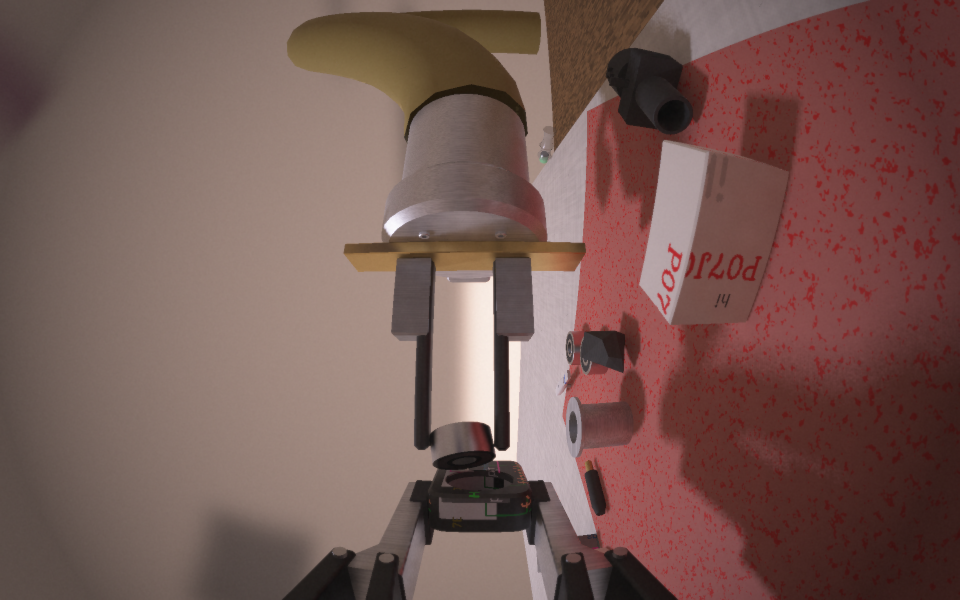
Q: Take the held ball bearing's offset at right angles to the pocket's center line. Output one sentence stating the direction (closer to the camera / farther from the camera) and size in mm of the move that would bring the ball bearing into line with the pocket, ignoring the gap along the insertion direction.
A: Move it 3 mm closer to the camera.
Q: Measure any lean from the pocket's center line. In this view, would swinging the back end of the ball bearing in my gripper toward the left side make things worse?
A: Yes
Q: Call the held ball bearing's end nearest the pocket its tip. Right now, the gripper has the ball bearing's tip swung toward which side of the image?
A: Right
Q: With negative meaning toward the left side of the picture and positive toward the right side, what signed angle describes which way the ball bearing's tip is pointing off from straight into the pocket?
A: +9°
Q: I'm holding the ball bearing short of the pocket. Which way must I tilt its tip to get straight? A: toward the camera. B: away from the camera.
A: B
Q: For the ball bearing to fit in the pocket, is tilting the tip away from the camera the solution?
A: Yes
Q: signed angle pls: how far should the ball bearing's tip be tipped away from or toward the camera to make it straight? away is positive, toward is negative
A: +31°
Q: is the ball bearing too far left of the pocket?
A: yes
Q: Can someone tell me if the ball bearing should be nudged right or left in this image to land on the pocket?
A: It should be nudged right.
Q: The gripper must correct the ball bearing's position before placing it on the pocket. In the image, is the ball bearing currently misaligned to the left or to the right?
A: To the left
